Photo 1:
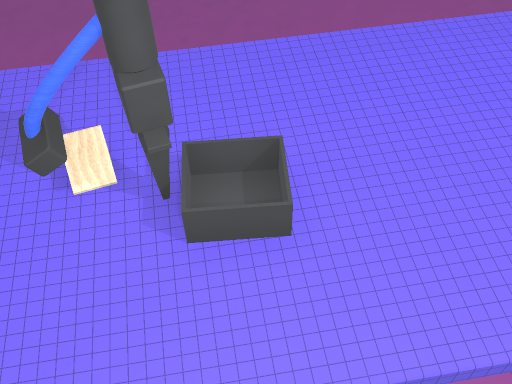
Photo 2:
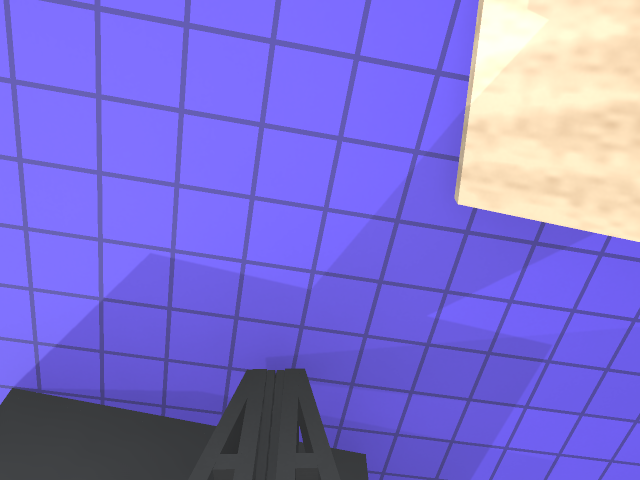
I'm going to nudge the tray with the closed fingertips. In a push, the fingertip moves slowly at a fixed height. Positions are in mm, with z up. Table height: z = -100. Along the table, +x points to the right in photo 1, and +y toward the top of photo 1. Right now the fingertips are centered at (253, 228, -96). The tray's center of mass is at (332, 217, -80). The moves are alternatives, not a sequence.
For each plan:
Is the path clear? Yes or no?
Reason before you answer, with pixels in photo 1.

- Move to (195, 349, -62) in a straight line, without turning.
Path of the gripper's tip: (165, 194) to (122, 97)
Height above the table: 4 mm to 38 mm
Nothing is in the way.
Answer: Yes

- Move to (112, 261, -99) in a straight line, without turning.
Path of the gripper's tip: (165, 194) to (43, 174)
Height above the table: 4 mm to 1 mm
After 60 mm, a finger hits the wooden wedge at (115, 180).
Answer: No
